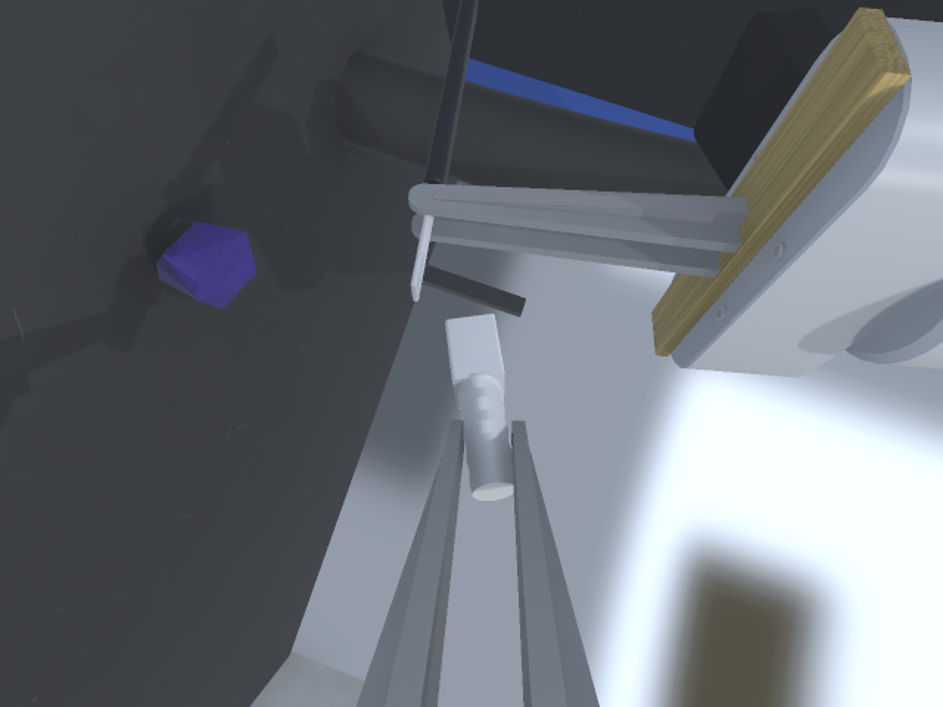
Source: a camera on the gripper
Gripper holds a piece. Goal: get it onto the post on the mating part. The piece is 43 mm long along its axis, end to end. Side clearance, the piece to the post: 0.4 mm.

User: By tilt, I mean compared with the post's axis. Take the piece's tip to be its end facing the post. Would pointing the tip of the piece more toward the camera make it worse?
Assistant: No
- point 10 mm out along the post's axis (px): (408, 323)
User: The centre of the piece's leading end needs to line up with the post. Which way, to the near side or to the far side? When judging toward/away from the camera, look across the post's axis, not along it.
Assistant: far side
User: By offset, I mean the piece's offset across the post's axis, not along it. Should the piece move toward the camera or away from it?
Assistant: away
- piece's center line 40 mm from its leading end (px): (492, 480)
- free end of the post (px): (414, 293)
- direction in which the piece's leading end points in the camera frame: [-0.14, -0.89, 0.44]
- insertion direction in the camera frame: [0.10, -0.89, 0.44]
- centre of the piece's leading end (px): (471, 334)
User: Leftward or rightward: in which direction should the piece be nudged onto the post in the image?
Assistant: Leftward
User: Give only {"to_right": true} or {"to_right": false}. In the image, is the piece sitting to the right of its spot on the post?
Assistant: {"to_right": true}
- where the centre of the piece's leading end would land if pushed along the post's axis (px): (476, 291)
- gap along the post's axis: 14 mm
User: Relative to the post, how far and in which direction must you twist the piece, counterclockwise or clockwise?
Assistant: Twist it 4° clockwise.
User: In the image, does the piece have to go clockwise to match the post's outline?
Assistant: Yes.
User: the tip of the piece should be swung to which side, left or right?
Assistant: right
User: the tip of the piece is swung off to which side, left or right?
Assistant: left
